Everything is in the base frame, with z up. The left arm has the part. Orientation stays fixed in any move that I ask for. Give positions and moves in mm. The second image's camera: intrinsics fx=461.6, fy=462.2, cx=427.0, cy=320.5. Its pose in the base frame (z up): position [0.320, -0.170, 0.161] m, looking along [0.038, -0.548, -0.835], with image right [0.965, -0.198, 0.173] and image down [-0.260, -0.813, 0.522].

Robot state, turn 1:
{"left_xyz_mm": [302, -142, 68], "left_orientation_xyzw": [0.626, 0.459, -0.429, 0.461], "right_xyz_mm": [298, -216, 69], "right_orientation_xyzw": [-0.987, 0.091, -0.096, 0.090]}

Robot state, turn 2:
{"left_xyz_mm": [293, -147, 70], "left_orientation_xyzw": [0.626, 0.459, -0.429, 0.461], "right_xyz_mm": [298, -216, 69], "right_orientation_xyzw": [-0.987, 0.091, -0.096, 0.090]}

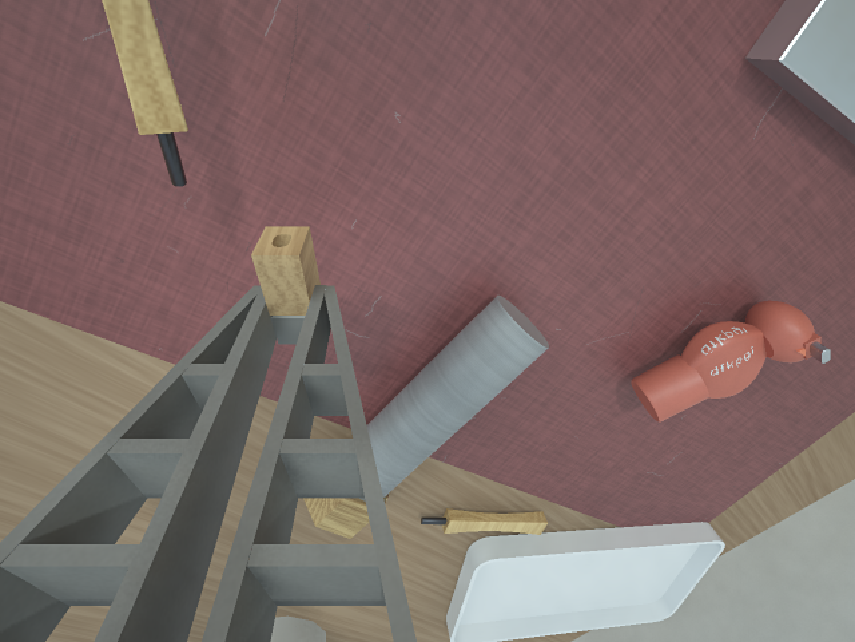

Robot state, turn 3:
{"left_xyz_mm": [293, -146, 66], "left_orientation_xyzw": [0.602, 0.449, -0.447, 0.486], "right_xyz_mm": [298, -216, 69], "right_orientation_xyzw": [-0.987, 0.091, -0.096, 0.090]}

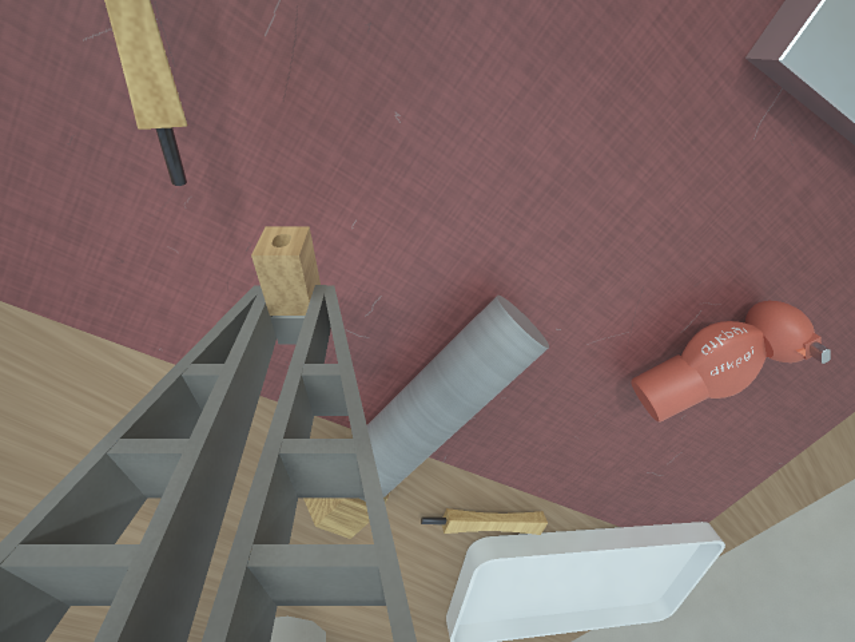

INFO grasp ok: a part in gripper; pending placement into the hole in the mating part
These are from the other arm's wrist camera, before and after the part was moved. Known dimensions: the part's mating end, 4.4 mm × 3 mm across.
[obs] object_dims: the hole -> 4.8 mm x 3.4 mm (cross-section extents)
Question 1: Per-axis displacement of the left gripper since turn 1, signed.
[-9, -4, -2]
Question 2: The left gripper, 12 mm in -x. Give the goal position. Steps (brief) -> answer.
Now at [293, -146, 66]
Move by [-12, 0, 0]
x: 293 - 12 = 281
y: -146 + 0 = -146
z: 66 + 0 = 66
=> [281, -146, 66]
